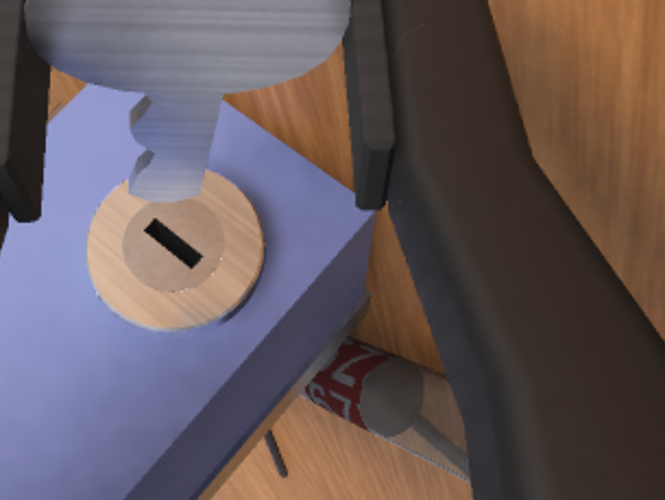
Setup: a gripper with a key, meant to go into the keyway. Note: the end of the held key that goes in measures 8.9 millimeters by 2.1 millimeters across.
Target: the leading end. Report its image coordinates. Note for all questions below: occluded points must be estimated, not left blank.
(161, 194)
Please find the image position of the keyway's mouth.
(173, 243)
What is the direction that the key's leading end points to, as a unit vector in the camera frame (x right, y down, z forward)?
[-0.01, 0.36, 0.93]
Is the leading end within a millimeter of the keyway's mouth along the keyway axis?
no
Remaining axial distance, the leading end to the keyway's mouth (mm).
24.3 mm
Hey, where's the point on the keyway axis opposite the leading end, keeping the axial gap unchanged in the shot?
(153, 168)
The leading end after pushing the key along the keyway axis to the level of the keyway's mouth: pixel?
(180, 266)
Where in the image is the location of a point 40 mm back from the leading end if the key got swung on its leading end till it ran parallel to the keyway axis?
(112, 7)
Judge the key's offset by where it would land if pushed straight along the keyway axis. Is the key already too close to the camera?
Yes
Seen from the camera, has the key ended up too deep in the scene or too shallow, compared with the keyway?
Too shallow
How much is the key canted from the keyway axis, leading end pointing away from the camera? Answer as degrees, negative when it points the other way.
8
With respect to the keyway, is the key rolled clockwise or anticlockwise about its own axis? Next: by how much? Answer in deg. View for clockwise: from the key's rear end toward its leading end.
anticlockwise, 42°
